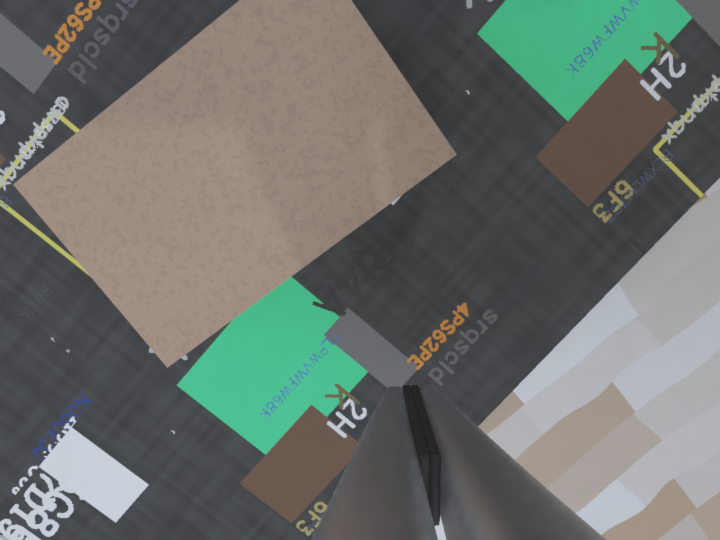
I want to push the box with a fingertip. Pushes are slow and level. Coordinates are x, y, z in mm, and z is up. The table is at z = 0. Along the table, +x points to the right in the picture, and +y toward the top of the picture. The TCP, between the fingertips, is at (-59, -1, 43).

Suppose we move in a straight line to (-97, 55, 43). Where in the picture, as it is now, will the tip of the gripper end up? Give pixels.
(278, 218)

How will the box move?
It slides along with almost no turn.
